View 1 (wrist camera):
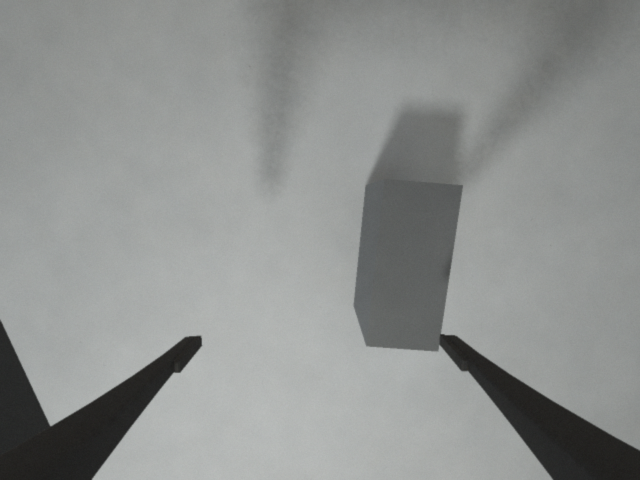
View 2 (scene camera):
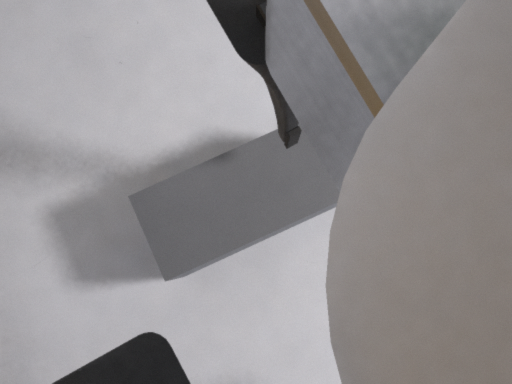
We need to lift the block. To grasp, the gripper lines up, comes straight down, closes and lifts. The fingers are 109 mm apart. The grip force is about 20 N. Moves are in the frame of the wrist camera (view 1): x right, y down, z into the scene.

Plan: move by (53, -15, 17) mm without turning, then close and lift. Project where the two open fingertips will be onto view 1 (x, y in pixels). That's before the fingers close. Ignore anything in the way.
(316, 299) and (525, 298)

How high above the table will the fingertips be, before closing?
70 mm

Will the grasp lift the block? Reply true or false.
false

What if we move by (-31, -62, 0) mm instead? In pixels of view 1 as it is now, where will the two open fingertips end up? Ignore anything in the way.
(134, 206) and (371, 205)

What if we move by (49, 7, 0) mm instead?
(309, 356) and (546, 355)

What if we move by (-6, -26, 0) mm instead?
(188, 283) and (425, 282)

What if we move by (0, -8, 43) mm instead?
(232, 302) and (409, 301)

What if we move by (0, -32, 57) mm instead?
(238, 260) and (402, 260)

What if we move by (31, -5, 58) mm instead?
(285, 301) and (448, 300)

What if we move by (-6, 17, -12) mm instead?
(176, 392) and (438, 390)
